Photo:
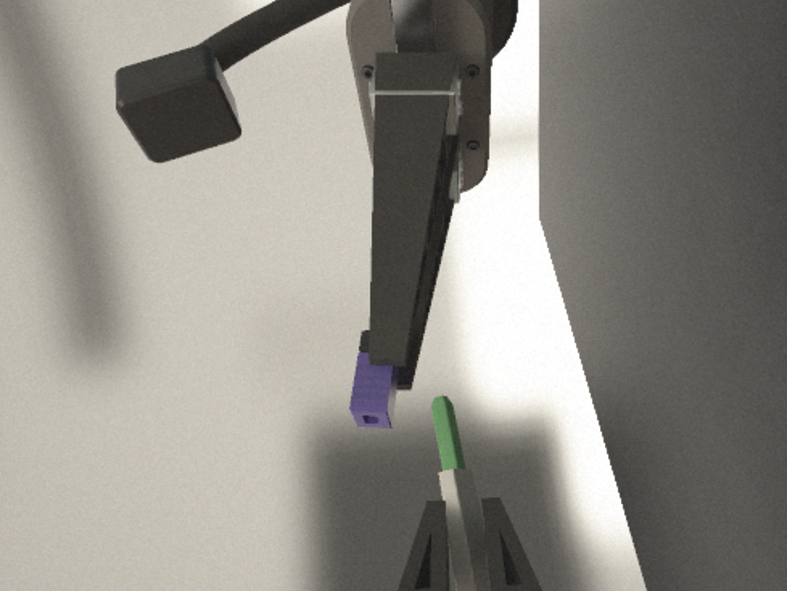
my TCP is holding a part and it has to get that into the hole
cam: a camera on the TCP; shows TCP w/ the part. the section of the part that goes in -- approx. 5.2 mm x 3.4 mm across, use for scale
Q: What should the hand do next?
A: Tilt the part's rear end 15.6° left and 9.8° towards the camera, pivoting on its leading end. Roll it 27.1° clockwise, as seen from its rear end. Move the part 15.9 mm left and 31.0 mm away from the camera. Then push it straight in.

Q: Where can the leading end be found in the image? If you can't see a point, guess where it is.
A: (441, 397)

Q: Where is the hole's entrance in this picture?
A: (371, 419)

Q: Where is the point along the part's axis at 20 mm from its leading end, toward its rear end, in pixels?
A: (459, 492)

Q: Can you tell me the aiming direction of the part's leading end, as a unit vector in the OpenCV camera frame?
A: [-0.18, -0.91, 0.38]

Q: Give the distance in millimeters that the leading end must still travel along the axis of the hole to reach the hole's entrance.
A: 5.2 mm

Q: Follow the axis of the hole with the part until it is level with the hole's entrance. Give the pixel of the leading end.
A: (442, 375)

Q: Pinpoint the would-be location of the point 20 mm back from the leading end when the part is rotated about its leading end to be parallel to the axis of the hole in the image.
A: (434, 490)
